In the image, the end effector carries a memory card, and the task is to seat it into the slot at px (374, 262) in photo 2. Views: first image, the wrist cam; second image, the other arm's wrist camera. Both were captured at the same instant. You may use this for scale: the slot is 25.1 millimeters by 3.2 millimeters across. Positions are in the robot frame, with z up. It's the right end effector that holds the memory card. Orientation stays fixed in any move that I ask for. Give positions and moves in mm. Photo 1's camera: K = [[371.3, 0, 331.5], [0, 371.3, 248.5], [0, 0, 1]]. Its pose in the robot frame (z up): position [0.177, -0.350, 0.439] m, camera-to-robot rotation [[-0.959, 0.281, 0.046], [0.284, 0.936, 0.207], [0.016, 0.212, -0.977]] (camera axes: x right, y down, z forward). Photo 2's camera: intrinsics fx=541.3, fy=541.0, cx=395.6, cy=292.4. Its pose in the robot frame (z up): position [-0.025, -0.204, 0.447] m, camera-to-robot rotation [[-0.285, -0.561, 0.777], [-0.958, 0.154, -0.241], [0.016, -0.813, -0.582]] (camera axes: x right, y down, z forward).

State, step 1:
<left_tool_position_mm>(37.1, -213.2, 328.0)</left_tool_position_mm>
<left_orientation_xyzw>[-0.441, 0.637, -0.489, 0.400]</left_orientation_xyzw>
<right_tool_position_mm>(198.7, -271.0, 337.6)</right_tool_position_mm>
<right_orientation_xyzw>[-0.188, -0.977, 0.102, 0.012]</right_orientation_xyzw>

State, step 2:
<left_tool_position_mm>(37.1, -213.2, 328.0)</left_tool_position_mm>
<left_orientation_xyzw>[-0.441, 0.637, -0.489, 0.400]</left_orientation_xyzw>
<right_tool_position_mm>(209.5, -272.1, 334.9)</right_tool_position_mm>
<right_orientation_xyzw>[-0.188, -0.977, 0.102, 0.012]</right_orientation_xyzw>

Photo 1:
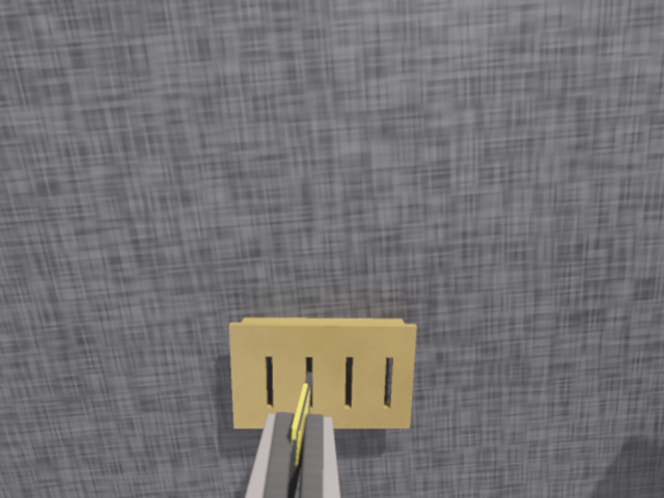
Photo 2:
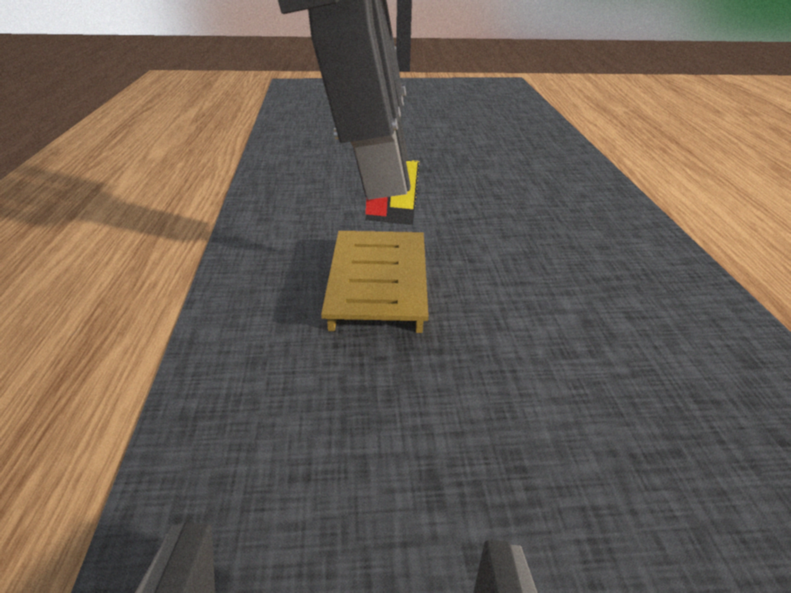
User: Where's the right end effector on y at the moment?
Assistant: -272.1

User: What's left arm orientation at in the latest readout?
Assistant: [-0.441, 0.637, -0.489, 0.400]

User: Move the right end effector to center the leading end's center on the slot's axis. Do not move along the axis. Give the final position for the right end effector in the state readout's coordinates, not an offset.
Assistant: (212.2, -265.1, 334.9)
